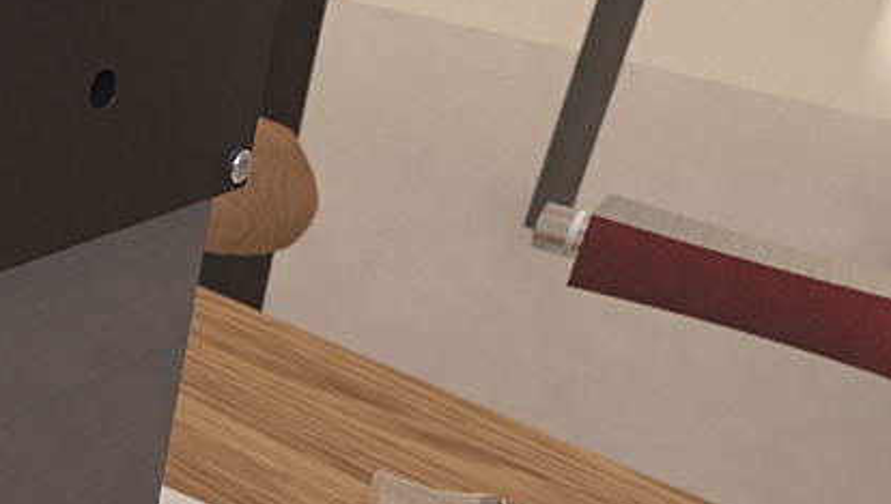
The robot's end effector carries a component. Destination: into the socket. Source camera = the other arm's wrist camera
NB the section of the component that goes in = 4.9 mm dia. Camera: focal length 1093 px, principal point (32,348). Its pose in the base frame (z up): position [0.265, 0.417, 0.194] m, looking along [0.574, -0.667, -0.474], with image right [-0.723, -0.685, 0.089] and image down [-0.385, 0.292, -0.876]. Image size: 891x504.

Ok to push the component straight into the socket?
Not yet. Tilt the component's rear end 2.2° toward the bottom of the picture and 6.7° nearer to the camera, pivoting on its tip. Move the component 0.7 mm toward the bottom of the picture and 3.6 mm further from the camera. Then slide it straight in.
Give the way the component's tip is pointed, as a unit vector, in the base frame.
[0.99, 0.12, 0.00]
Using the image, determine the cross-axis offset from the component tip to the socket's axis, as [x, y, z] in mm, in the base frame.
[0.0, -3.2, -1.8]
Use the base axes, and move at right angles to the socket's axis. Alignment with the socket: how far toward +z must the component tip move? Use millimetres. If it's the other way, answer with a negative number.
-1.8
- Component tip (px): (539,224)
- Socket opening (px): (103,89)
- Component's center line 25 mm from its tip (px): (820,304)
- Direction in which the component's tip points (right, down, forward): [-0.80, -0.35, 0.49]
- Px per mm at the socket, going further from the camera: 4.4
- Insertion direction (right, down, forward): [-0.72, -0.38, 0.57]
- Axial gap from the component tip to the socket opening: 61.4 mm
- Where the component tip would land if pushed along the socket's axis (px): (90,79)
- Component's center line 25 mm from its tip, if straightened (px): (815,314)
